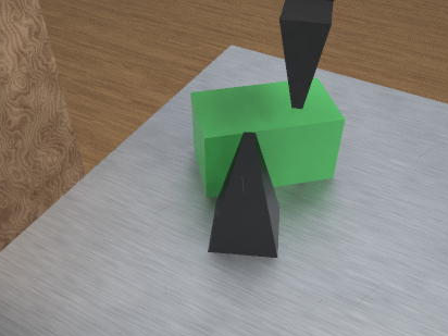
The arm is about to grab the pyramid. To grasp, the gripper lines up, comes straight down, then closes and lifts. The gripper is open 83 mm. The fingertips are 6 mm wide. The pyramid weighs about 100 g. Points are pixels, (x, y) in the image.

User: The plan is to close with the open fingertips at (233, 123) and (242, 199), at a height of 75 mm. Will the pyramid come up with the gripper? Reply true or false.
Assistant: true
